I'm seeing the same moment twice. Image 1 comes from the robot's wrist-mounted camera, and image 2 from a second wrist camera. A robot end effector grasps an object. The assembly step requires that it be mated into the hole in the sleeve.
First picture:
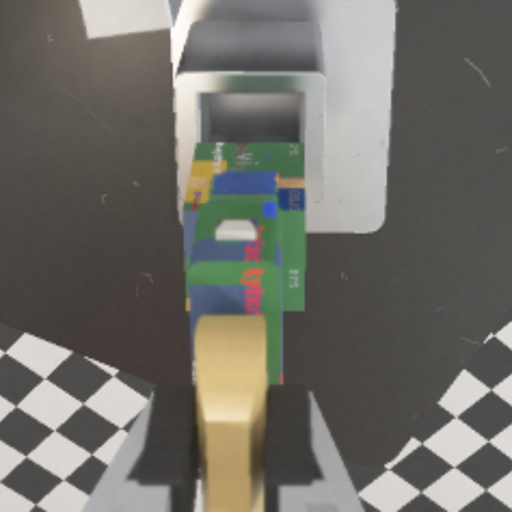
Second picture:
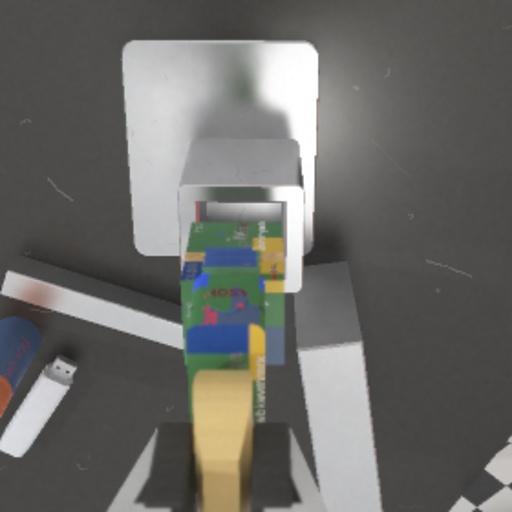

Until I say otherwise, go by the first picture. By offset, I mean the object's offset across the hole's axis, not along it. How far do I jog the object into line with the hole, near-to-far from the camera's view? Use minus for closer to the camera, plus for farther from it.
-3.3 mm
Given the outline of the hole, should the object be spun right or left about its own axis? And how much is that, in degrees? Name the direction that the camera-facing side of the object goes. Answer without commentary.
0 deg
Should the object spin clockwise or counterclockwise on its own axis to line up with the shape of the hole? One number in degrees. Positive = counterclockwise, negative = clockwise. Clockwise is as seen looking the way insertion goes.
0
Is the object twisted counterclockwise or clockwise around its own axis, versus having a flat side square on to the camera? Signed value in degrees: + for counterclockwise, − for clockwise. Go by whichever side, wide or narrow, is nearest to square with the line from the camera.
5
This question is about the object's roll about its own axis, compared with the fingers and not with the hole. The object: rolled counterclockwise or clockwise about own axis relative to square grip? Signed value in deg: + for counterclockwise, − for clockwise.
0
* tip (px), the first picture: (250, 185)
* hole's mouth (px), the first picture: (250, 140)
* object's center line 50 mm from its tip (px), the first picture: (237, 360)
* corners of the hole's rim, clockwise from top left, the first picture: (199, 95), (301, 95), (300, 183), (202, 183)
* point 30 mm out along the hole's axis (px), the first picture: (244, 217)
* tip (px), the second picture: (237, 258)
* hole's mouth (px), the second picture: (241, 241)
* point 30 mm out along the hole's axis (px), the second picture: (237, 309)
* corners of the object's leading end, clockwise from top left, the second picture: (194, 222), (279, 222), (279, 293), (197, 294)
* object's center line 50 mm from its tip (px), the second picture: (228, 407)
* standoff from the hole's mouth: 13.7 mm
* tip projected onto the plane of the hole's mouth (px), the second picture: (239, 230)
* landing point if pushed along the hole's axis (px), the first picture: (253, 153)
